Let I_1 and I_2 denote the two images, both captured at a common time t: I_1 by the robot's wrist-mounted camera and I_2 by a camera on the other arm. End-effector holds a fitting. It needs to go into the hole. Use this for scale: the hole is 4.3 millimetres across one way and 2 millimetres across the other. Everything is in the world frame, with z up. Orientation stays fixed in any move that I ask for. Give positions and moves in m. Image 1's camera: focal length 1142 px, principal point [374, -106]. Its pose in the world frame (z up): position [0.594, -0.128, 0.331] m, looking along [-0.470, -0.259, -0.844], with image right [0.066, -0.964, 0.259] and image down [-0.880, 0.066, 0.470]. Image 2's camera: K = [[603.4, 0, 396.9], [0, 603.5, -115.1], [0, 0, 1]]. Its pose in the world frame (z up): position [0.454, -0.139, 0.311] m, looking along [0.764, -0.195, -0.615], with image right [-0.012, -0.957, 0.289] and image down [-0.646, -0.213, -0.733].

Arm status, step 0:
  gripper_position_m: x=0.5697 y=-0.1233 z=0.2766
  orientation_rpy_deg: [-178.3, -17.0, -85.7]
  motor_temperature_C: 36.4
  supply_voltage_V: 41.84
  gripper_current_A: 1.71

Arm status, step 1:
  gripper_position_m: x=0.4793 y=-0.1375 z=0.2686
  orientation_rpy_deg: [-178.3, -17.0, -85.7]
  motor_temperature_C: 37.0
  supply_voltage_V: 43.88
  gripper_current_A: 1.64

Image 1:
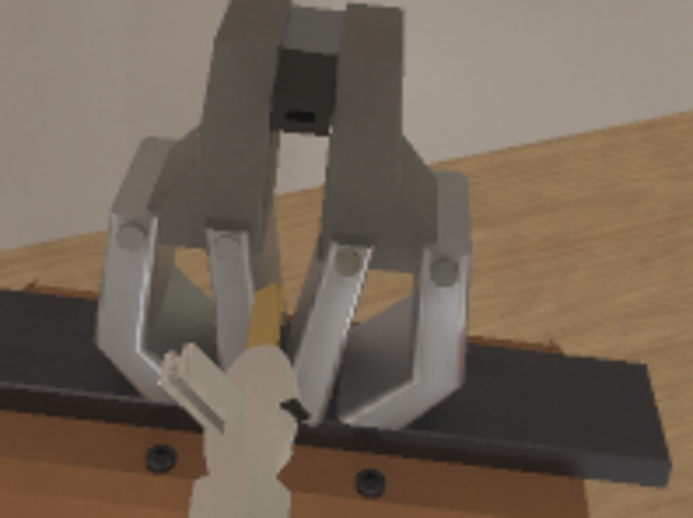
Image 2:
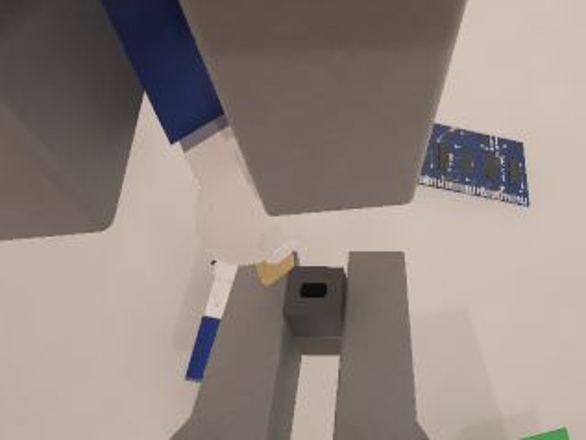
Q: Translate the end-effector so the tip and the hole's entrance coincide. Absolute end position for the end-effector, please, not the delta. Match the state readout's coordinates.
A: x=0.4851 y=-0.1467 z=0.2423

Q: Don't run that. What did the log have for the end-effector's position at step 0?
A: x=0.5697 y=-0.1233 z=0.2766

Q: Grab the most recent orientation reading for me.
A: [-178.3, -17.0, -85.7]
